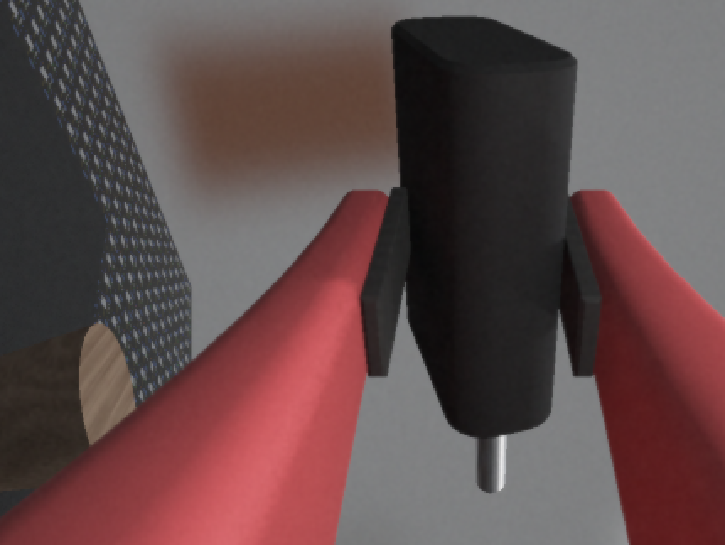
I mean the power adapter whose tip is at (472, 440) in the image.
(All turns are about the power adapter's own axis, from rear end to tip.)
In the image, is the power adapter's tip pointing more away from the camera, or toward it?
away
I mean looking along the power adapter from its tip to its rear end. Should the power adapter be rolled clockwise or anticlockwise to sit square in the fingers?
anticlockwise
